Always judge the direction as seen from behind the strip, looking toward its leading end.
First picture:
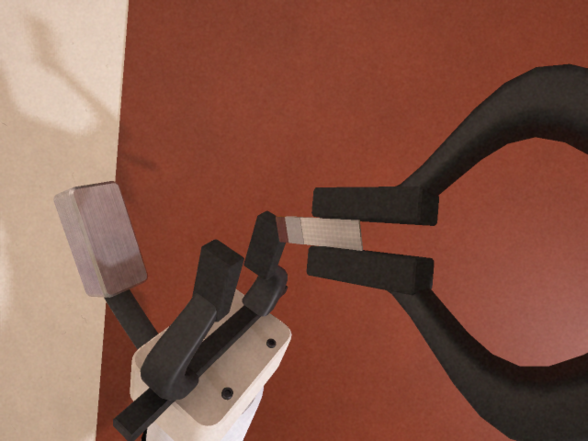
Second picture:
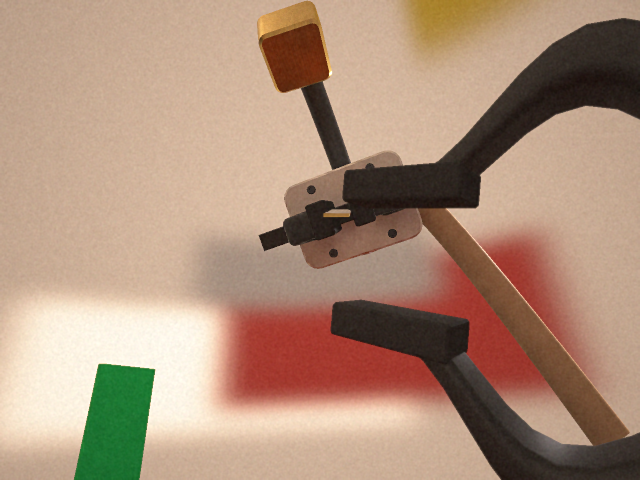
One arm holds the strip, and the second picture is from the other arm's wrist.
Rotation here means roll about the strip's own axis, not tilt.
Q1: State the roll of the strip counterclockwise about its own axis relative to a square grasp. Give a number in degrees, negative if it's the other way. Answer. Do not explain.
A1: 19.9

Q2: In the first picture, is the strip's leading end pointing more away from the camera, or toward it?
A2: Away

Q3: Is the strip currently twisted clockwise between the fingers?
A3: No
